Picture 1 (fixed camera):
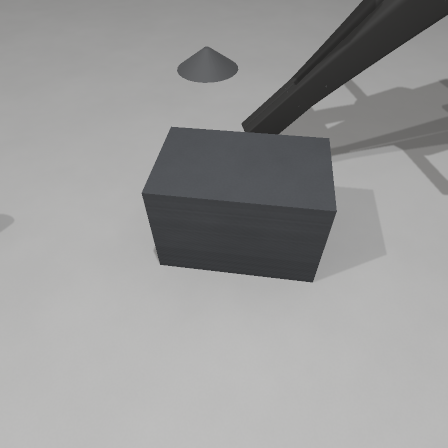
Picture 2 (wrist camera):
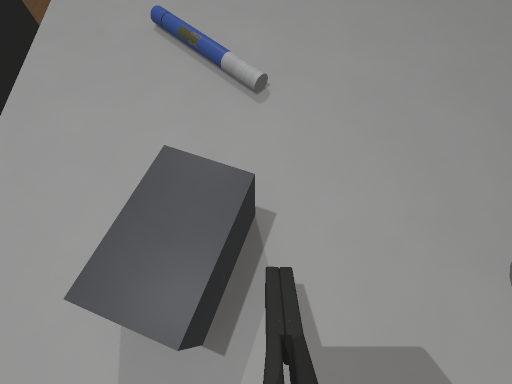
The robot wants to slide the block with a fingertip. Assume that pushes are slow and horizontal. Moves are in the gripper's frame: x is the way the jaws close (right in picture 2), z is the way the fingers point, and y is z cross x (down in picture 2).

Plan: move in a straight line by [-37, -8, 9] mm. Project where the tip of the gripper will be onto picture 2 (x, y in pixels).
[203, 253]

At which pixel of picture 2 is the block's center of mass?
[183, 246]

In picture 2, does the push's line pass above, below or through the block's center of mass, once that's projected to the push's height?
Through it

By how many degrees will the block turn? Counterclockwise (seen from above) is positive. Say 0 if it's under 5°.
0

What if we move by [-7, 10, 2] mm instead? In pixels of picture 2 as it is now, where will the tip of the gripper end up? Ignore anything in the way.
[263, 294]
